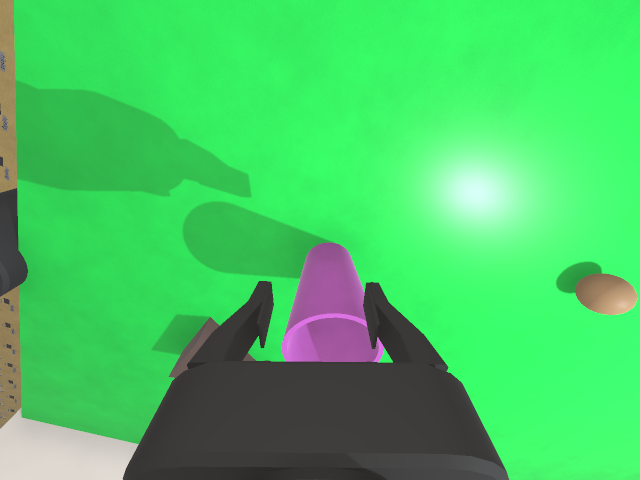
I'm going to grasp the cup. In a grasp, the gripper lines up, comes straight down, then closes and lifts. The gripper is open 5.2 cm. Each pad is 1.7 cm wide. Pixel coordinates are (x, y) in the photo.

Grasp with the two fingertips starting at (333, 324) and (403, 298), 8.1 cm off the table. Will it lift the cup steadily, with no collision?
Yes.
